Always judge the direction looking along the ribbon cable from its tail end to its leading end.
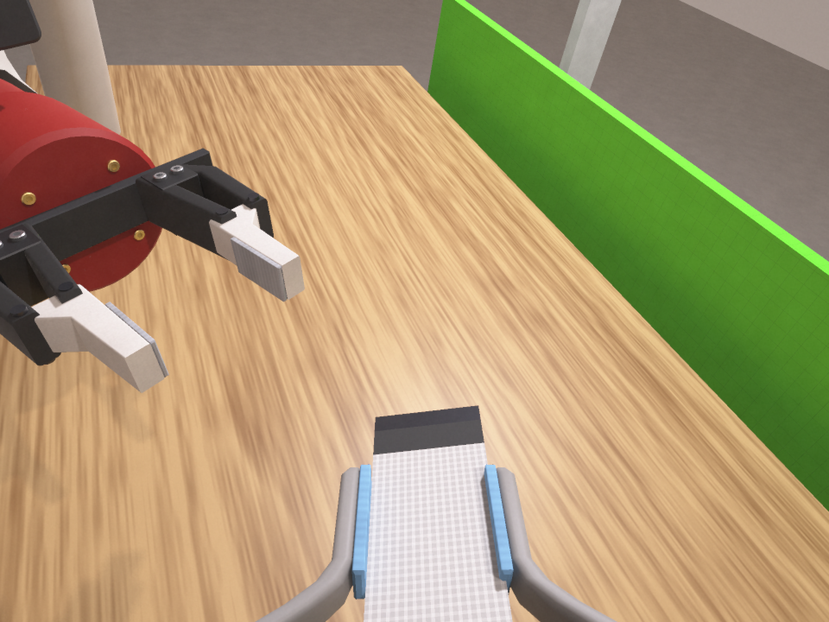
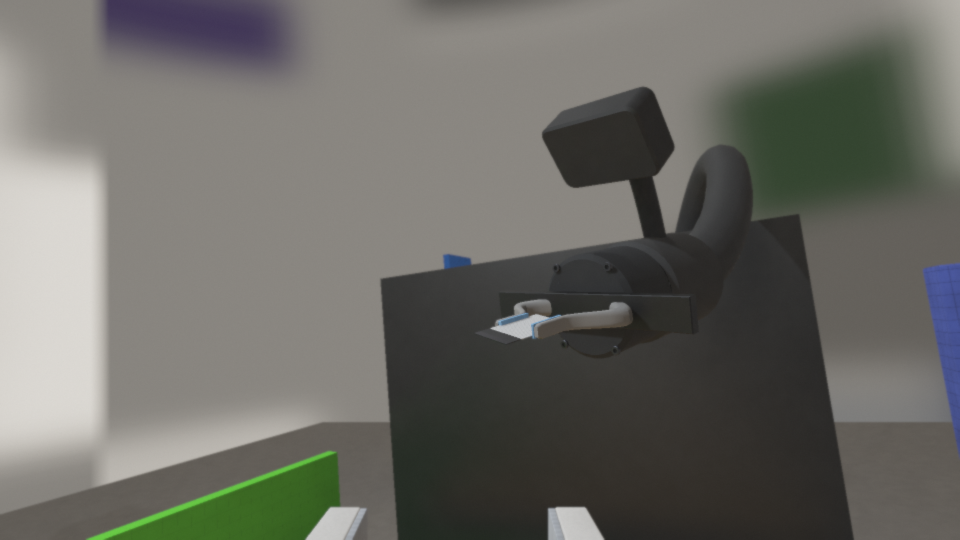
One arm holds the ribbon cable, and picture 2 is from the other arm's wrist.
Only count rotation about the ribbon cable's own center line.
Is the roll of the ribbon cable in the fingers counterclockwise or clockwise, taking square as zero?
counterclockwise
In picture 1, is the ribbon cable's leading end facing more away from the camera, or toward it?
away
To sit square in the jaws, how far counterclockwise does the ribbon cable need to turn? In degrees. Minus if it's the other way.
-9
